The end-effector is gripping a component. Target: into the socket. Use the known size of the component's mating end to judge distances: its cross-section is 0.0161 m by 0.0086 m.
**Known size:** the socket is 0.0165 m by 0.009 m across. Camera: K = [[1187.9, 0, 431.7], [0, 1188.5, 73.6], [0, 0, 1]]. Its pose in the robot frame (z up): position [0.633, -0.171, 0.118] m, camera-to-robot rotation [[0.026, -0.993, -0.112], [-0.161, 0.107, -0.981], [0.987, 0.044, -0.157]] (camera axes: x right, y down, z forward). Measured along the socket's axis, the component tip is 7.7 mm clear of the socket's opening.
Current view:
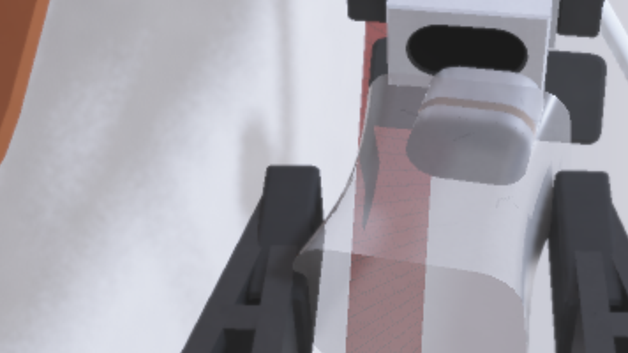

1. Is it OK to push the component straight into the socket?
No. Swing the component's tail end 9° right, pivoting on its leading end. Turn it 6° clockwise, as seen from its tail end. Shift the component 3.5 mm left. Then slide it straight in.
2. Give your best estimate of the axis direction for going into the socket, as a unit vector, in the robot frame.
[0.60, -0.80, -0.05]
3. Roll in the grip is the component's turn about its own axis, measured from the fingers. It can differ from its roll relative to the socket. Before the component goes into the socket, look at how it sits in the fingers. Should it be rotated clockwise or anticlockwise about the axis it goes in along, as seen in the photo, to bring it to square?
It should be rotated clockwise.
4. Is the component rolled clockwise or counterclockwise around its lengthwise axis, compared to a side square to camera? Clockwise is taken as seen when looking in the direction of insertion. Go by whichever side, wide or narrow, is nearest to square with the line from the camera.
Counterclockwise
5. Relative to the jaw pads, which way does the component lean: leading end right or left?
Right
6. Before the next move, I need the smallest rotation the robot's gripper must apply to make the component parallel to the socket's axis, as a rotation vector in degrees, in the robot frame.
[7, 5, 1]
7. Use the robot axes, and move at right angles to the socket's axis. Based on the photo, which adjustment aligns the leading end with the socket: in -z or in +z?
-z
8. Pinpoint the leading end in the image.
(487, 91)
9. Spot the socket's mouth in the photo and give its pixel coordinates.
(466, 53)
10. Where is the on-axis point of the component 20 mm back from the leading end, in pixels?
(452, 198)
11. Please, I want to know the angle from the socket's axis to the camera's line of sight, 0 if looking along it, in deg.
42
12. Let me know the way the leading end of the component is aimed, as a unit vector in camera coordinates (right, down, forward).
[0.25, -0.66, 0.71]
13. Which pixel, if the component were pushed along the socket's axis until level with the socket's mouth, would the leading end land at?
(491, 54)
